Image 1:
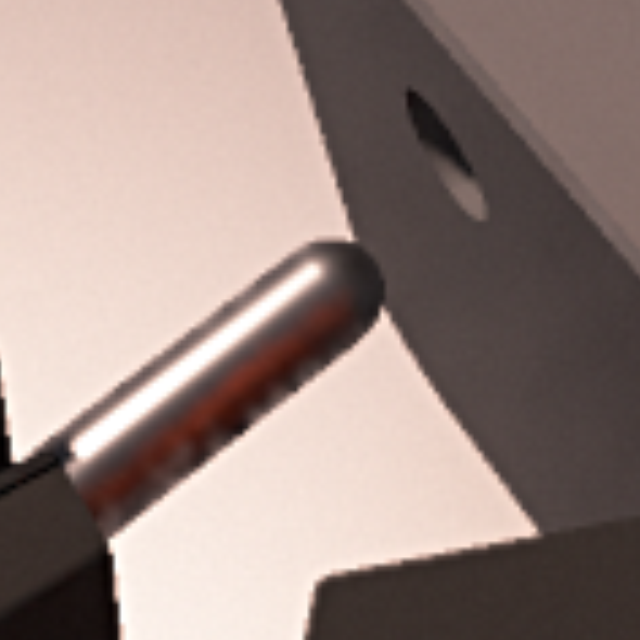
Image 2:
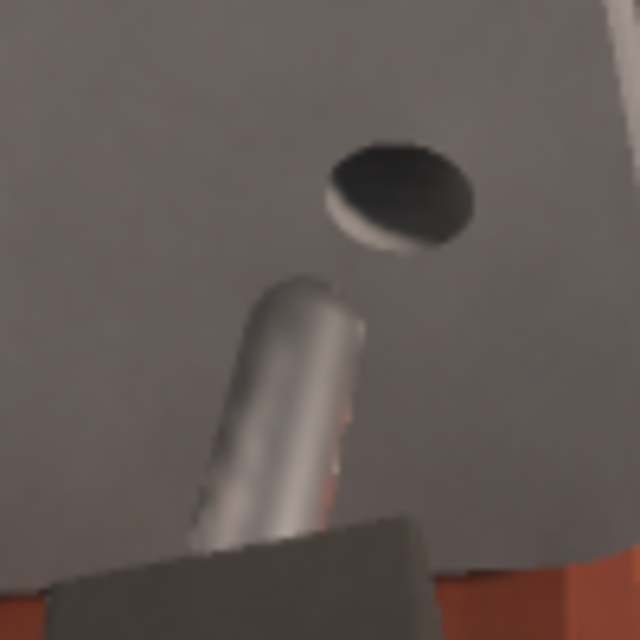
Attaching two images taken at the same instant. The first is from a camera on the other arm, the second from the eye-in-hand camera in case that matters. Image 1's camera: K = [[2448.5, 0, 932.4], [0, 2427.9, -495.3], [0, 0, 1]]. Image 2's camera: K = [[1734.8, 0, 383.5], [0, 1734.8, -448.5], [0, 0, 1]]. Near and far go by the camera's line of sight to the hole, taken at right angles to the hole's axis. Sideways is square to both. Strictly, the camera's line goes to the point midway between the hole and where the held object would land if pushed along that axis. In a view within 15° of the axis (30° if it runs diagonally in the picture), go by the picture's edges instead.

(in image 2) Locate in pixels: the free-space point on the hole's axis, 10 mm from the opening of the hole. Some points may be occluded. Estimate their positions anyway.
(387, 333)
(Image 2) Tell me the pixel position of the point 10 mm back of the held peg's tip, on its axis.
(278, 445)
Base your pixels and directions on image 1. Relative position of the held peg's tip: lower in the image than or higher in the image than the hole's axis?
Lower
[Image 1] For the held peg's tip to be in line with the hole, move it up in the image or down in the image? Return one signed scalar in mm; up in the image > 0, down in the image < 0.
+3.1
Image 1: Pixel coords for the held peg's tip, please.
(373, 260)
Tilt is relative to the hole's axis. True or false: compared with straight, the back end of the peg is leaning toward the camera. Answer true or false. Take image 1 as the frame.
false
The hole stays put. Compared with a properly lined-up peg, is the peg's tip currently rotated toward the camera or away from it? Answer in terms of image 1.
The tip is rotated 2° toward the camera.
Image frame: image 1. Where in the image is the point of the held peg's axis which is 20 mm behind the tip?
(90, 479)
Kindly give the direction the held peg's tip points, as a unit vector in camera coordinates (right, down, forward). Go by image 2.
[0.16, -0.51, 0.85]
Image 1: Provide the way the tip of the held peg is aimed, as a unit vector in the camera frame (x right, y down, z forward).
[0.73, -0.51, 0.45]
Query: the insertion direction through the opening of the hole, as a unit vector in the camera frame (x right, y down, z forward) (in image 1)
[0.77, -0.42, 0.48]
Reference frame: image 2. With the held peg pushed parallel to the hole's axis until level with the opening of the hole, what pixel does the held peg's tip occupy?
(325, 207)
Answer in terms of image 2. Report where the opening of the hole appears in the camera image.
(399, 198)
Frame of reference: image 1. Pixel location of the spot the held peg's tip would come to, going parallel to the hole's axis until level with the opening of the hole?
(459, 204)
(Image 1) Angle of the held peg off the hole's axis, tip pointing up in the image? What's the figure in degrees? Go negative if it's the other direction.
+6
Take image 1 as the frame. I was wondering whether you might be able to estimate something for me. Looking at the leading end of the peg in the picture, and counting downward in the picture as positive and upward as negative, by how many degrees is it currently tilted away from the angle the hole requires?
-6°
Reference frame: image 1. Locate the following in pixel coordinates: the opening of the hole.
(445, 155)
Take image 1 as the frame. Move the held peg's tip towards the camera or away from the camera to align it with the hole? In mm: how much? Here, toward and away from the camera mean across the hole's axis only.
Towards, 3.8 mm
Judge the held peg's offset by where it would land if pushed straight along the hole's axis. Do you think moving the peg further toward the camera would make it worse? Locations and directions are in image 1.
No
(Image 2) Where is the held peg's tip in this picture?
(314, 289)
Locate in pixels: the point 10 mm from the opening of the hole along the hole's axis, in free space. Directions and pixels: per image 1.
(302, 244)
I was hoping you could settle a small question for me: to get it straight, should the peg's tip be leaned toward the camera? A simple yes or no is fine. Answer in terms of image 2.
No
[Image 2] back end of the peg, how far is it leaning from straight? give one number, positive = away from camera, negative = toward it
+4°
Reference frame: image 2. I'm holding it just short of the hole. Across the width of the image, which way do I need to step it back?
To the right.
